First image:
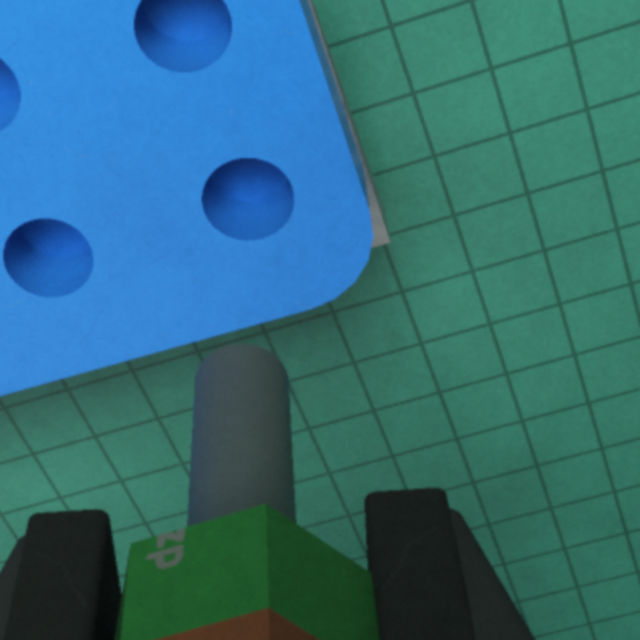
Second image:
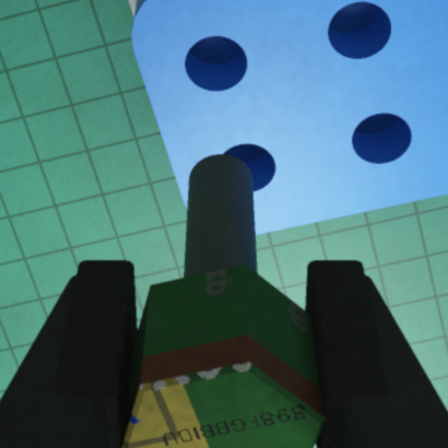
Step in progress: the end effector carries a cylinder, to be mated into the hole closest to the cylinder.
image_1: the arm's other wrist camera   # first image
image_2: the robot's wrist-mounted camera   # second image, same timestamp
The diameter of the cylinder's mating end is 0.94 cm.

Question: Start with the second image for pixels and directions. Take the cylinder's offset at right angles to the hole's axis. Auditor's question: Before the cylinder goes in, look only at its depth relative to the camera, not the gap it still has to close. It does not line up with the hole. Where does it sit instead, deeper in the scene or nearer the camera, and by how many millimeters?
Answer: Nearer the camera, 1 mm

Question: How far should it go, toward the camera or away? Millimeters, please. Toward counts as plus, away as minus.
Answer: -1 mm
